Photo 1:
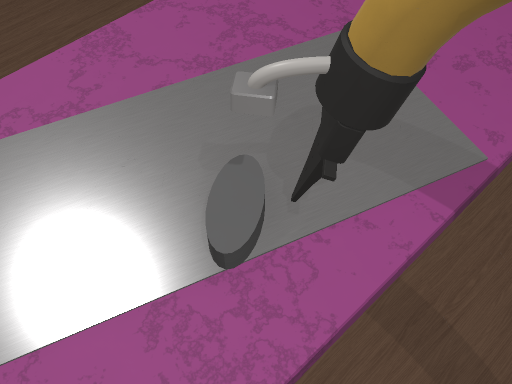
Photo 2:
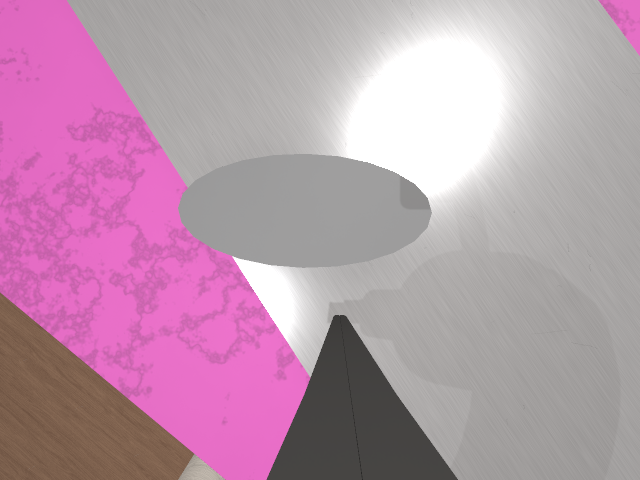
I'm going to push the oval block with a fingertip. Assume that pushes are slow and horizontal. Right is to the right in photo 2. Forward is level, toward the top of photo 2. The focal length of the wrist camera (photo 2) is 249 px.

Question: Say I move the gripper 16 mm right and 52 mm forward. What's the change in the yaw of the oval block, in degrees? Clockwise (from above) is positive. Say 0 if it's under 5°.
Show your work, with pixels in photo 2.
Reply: The push goes from (339, 318) to (368, 225).
In photo 2, it goes mostly up.
The center of mass is at (306, 214).
The push's line passes right of the center of mass.
Pushing up, right of the center of mass, turns it counterclockwise.
Answer: -19

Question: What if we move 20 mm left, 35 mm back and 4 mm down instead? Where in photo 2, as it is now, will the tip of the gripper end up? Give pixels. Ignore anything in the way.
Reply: (305, 377)

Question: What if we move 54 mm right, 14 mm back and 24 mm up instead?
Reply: (459, 363)
